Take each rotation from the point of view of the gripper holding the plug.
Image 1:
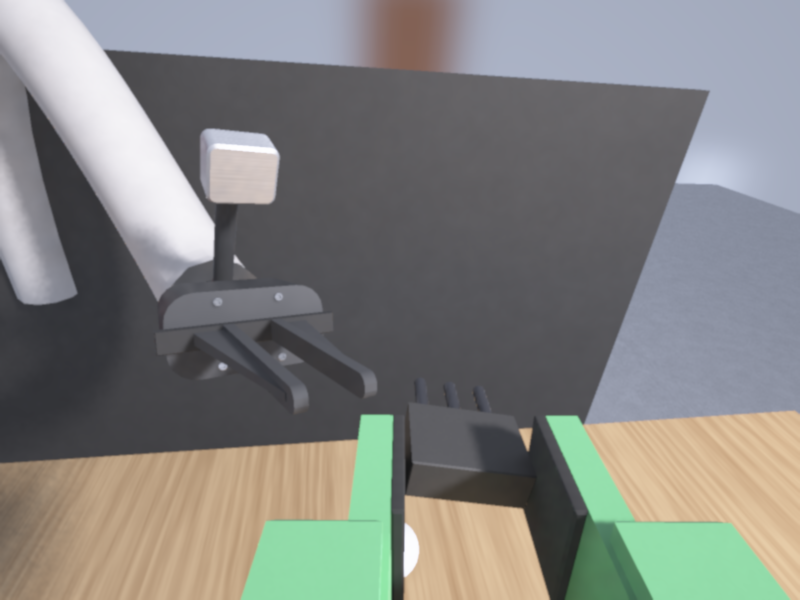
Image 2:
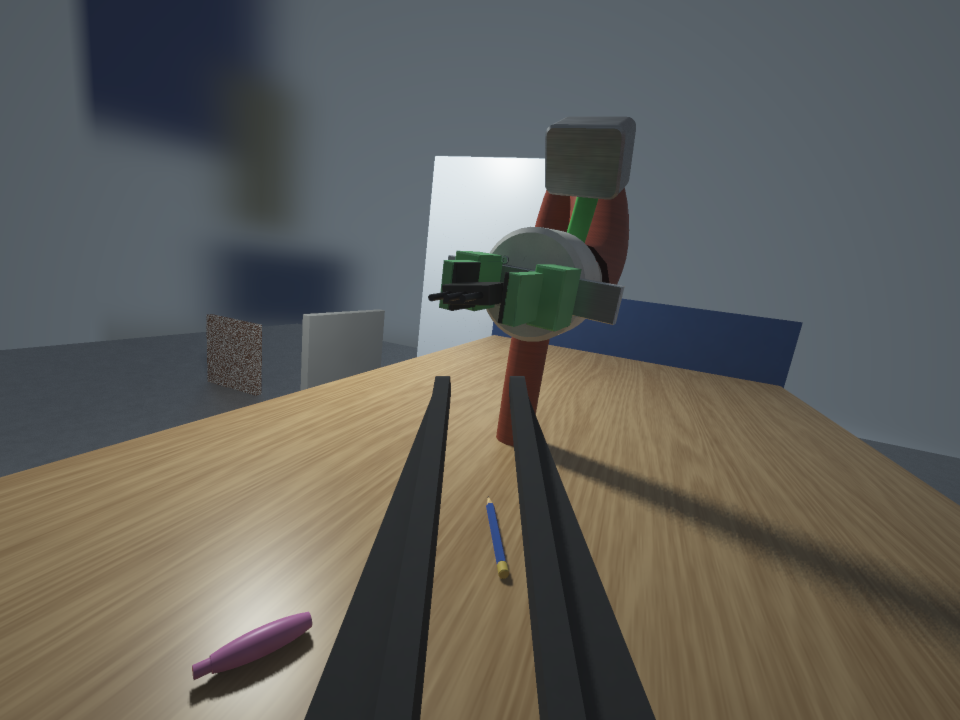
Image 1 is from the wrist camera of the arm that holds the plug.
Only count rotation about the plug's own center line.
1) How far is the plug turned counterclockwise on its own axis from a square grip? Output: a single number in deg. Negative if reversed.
-9.8
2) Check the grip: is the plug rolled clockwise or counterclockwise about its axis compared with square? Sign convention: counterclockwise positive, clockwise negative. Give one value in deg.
-9.8
